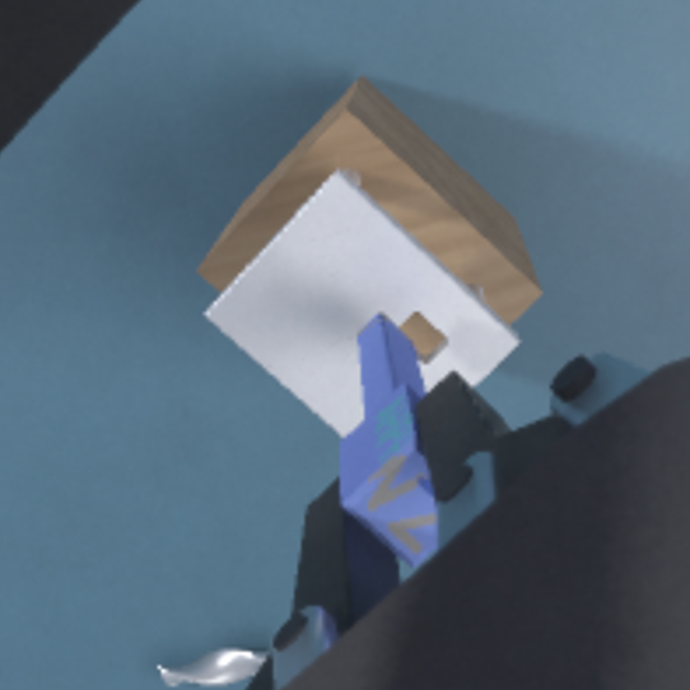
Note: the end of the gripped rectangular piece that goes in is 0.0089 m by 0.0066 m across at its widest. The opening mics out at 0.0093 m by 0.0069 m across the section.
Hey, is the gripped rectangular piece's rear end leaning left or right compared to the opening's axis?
Right
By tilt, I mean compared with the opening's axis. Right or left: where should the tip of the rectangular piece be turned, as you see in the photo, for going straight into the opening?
right
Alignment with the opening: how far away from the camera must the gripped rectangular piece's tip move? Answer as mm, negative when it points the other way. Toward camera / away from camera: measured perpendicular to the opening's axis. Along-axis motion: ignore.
2.8
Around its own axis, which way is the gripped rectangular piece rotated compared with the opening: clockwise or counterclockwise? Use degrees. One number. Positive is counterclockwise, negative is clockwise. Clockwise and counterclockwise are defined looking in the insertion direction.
-2
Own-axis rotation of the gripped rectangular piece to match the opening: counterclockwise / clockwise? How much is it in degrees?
Counterclockwise, 2°
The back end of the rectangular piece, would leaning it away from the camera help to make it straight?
Yes
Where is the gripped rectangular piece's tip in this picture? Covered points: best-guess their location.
[385, 339]
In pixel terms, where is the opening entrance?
[421, 338]
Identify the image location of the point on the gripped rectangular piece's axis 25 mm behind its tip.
[392, 380]
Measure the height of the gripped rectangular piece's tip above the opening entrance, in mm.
10.6 mm
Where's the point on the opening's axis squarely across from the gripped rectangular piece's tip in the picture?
[421, 356]
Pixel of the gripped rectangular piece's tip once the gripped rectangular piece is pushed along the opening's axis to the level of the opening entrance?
[387, 322]
